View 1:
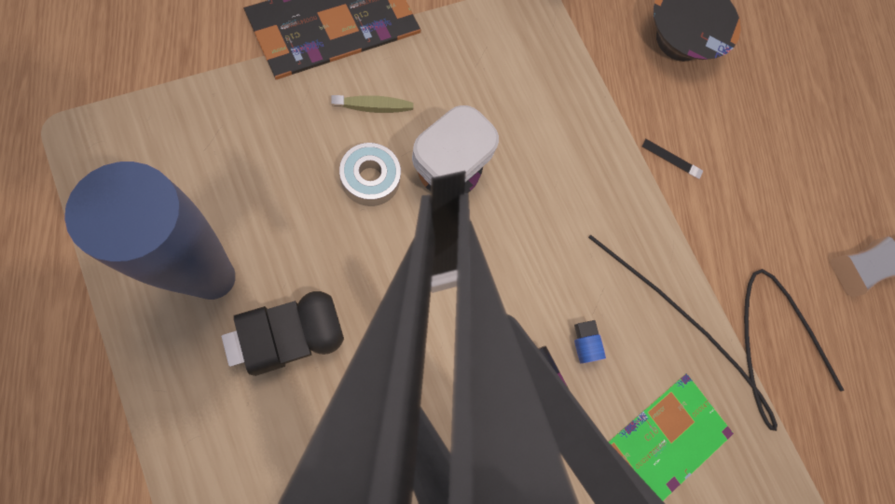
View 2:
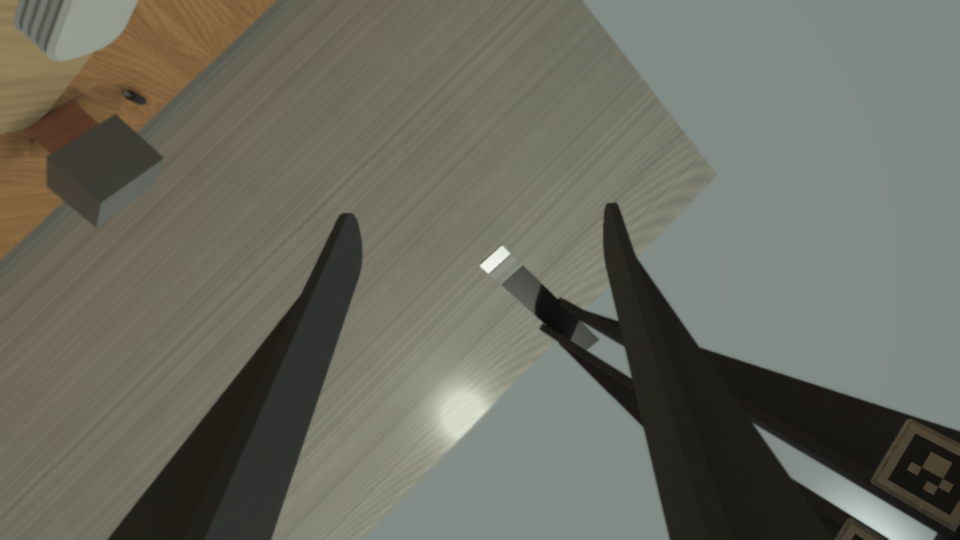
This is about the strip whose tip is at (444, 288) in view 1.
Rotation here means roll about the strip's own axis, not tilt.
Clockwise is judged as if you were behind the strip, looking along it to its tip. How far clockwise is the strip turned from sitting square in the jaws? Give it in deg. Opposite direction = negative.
-18

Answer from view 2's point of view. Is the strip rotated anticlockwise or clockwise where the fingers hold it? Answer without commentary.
Clockwise

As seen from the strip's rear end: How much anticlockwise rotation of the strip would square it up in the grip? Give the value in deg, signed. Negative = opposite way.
-18
